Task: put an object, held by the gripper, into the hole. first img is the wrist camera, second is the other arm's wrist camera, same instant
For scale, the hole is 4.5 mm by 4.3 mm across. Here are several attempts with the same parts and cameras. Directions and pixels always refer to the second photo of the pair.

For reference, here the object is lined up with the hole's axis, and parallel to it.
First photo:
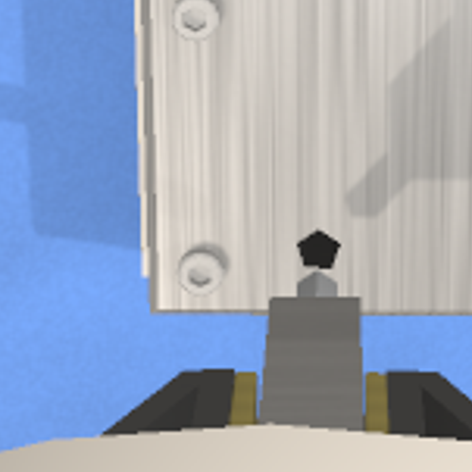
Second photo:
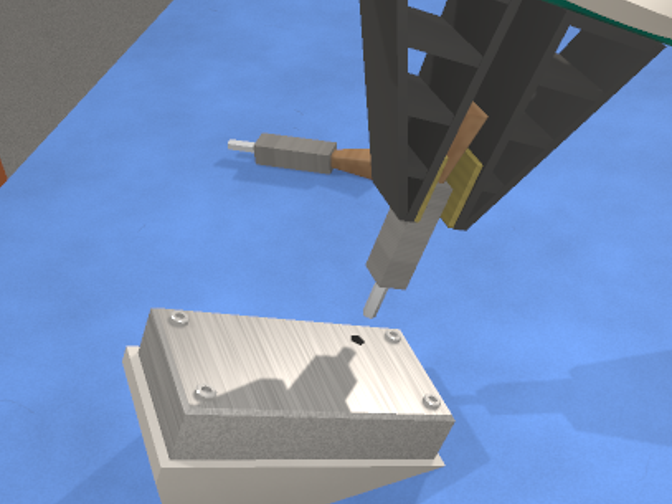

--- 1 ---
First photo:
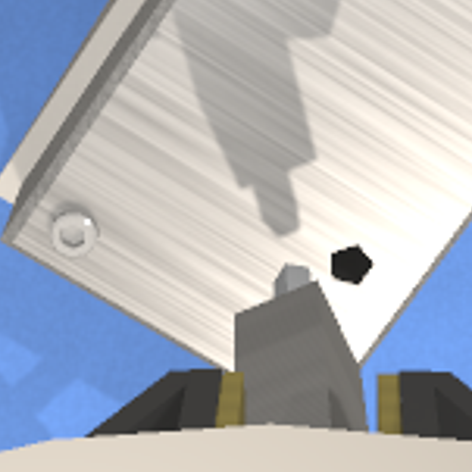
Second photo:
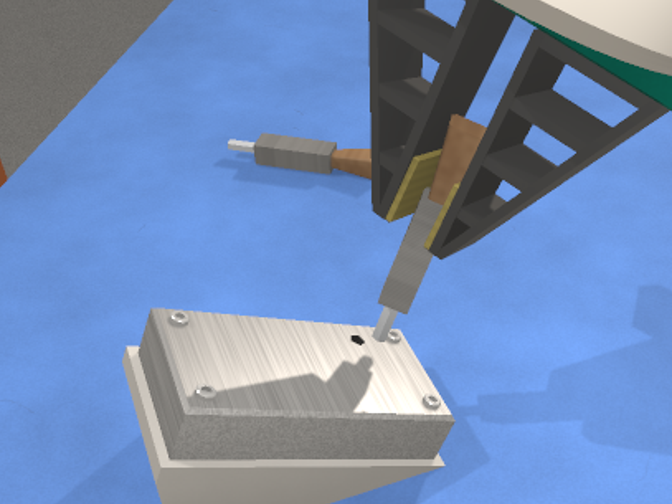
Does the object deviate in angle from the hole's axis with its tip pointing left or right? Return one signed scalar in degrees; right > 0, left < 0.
1
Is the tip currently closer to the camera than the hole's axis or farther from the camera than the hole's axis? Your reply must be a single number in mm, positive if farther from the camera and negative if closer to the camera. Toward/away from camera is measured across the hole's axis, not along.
-2.9

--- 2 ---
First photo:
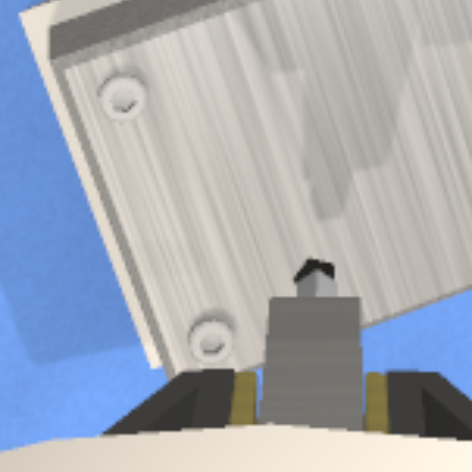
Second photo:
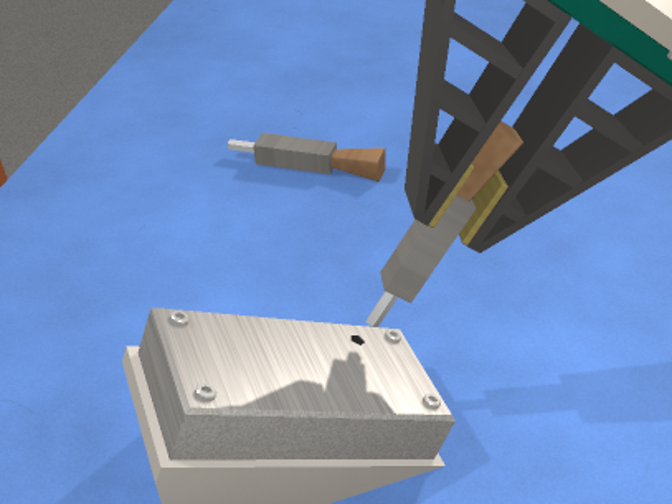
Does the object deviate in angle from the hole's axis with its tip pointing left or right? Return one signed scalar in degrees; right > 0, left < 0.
-9
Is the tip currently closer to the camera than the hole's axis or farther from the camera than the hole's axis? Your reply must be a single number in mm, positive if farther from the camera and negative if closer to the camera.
-1.8

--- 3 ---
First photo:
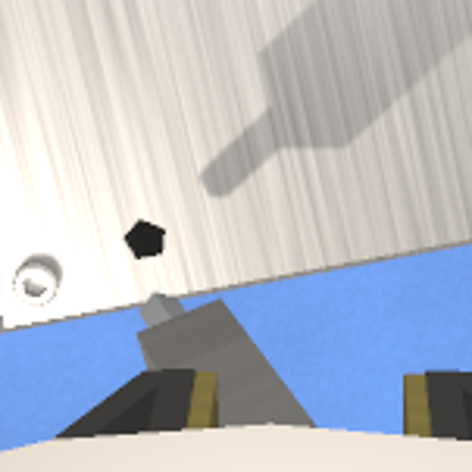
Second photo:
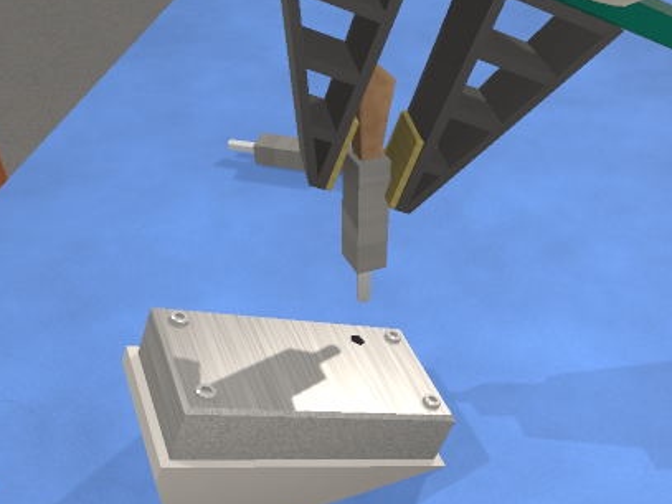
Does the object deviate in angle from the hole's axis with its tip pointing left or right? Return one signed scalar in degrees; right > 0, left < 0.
18
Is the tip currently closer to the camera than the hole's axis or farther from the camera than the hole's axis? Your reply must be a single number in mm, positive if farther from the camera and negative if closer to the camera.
0.8

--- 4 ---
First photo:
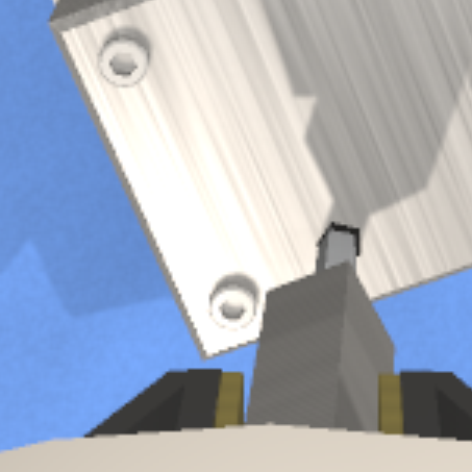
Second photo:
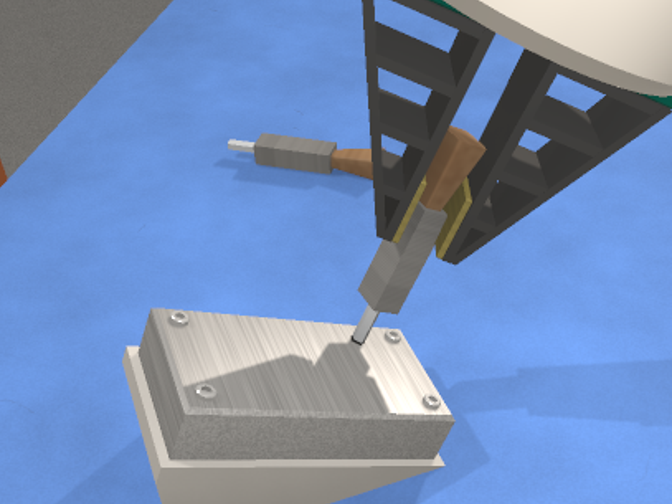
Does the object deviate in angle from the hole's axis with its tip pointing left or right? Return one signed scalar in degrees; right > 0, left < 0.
-3
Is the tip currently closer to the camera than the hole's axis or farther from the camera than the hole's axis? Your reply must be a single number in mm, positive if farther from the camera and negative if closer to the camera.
0.2
